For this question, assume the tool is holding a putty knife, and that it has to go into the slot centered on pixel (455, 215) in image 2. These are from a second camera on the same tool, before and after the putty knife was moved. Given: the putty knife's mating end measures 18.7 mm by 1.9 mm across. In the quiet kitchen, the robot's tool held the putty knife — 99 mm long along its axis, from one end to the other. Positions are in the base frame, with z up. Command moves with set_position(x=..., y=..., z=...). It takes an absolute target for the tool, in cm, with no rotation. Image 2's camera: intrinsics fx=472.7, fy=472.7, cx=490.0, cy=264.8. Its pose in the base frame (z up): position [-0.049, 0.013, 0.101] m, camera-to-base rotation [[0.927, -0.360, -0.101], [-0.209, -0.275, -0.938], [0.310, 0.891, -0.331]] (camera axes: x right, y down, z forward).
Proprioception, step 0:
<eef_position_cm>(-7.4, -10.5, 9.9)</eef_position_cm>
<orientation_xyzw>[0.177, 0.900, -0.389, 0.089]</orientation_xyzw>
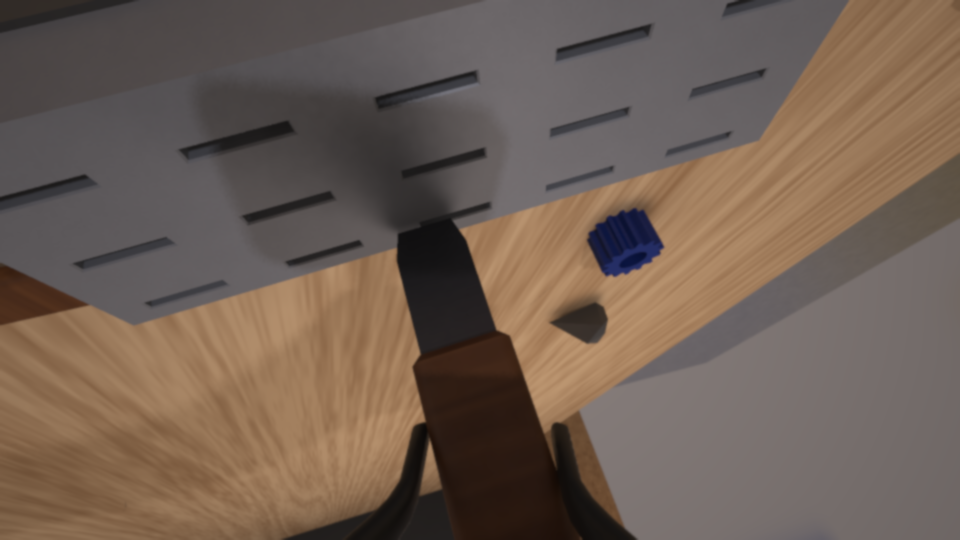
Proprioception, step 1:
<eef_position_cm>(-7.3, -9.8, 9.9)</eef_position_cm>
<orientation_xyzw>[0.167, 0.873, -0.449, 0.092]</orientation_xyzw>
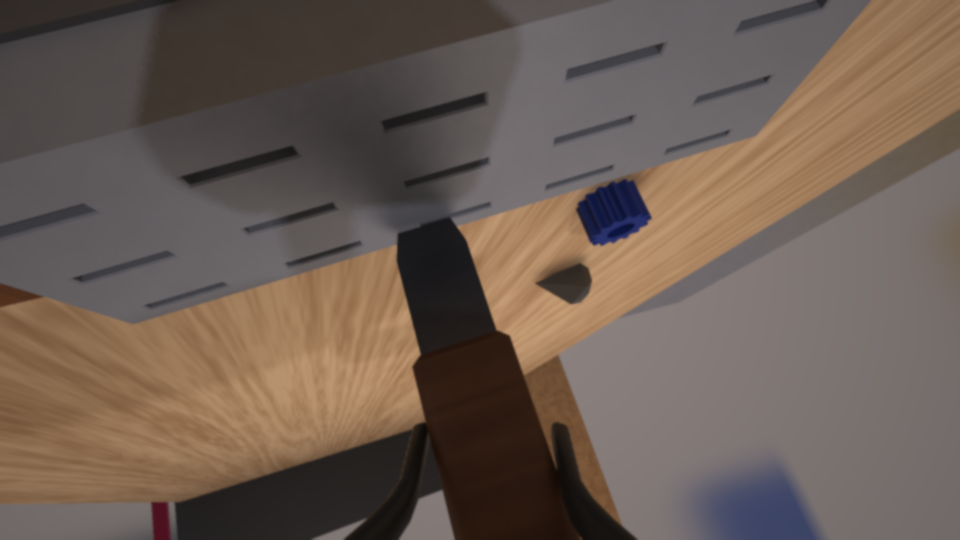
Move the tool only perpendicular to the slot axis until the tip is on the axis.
set_position(x=-6.4, y=-10.0, z=9.9)

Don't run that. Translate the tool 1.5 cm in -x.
set_position(x=-8.8, y=-9.8, z=9.9)

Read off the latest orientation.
[0.167, 0.873, -0.449, 0.092]

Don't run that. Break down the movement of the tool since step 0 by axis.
(0.1, 0.7, 0.0)
